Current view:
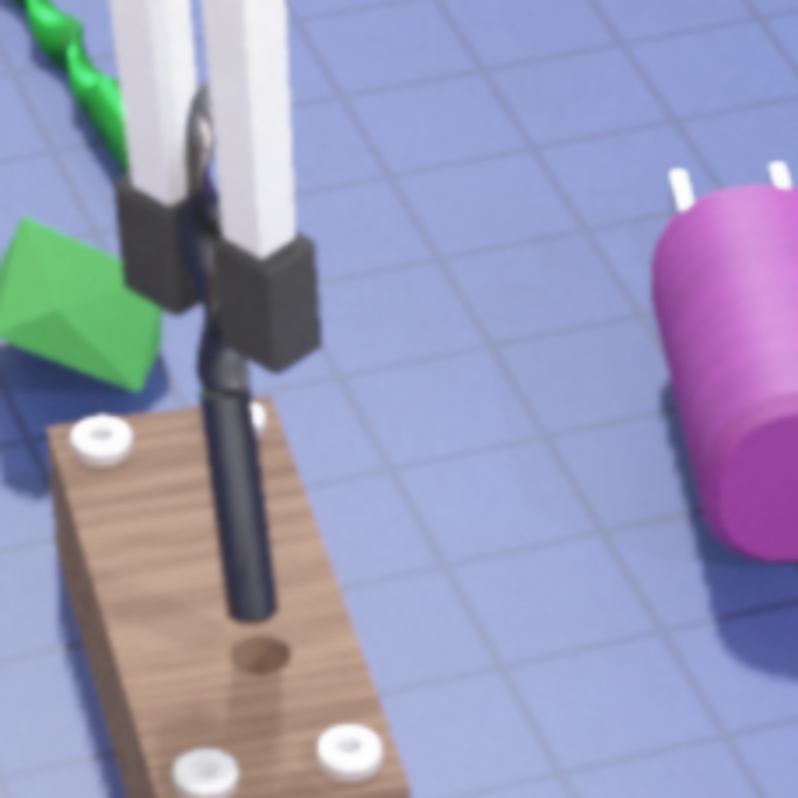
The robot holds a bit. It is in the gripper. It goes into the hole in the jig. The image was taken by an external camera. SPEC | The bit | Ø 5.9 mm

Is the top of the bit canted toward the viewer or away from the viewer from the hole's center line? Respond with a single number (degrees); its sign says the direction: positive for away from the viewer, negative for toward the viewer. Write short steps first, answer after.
Lower end at (253, 616)
50 mm back along its center line: (198, 183)
If it were straight, that would be at (240, 241)
The difference has a component of 77.7 px away from the viewer
At about 5.4 px/mm, that's 77.7 / 5.4 = 14.4 mm
Its top leans asin(14.4 / 50) = 17° that way, so its lower end points toward the viewer
Answer: 17
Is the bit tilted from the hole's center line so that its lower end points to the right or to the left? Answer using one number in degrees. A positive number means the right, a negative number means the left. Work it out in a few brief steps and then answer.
Lower end at (253, 616)
50 mm back along its center line: (198, 183)
If it were straight, that would be at (240, 241)
The difference has a component of 40.4 px to the left
At about 9.54 px/mm, that's 40.4 / 9.54 = 4.2 mm
Its top leans asin(4.2 / 50) = 5° that way, so its lower end points to the right
Answer: 5
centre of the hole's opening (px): (260, 654)
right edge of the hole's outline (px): (290, 653)
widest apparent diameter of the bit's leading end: 42 px
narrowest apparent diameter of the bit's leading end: 16 px
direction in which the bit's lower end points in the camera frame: [0.10, 0.91, 0.41]
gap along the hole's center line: 4.9 mm
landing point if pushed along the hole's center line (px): (254, 651)
